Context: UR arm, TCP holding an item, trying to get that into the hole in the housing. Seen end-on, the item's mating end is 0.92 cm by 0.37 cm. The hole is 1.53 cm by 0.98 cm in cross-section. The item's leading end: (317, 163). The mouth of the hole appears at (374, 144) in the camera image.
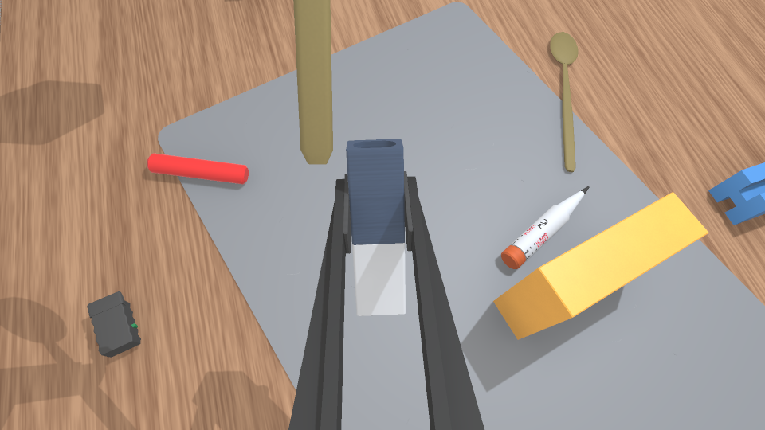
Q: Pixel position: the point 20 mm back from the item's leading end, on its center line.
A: (314, 91)
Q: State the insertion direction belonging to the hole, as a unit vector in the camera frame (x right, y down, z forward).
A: [0.03, 0.92, 0.39]
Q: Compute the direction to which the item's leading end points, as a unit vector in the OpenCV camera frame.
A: [-0.02, 0.93, 0.36]
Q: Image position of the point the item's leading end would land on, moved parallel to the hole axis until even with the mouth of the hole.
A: (318, 171)
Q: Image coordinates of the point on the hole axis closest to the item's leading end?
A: (374, 137)
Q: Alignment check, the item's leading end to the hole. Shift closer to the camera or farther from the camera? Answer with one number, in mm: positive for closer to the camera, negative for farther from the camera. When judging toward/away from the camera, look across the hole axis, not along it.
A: -29.2
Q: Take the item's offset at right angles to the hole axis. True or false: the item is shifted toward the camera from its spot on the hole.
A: True
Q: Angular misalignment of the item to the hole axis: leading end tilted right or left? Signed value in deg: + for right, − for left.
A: -3.2
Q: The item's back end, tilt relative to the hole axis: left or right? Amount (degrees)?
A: 3.2 degrees right
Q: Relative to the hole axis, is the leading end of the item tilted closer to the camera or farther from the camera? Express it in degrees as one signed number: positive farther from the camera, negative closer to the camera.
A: -1.6
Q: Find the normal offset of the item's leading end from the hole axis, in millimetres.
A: 34.5
